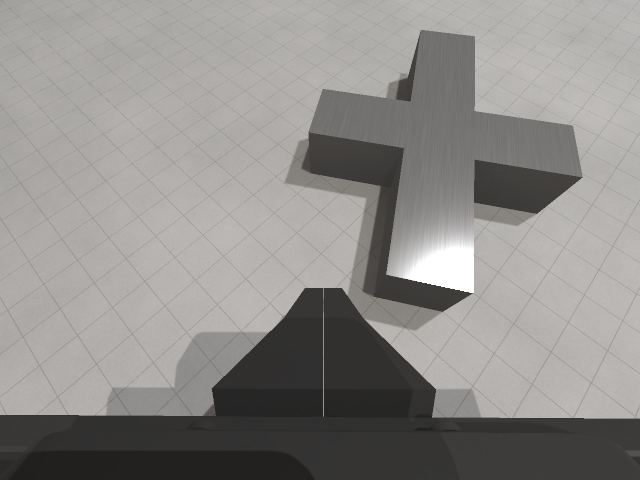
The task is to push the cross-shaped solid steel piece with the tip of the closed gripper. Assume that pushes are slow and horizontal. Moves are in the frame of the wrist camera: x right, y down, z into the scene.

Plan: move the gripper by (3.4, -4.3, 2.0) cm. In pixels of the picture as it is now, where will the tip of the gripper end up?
(407, 180)

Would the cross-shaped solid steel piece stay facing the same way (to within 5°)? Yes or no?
No
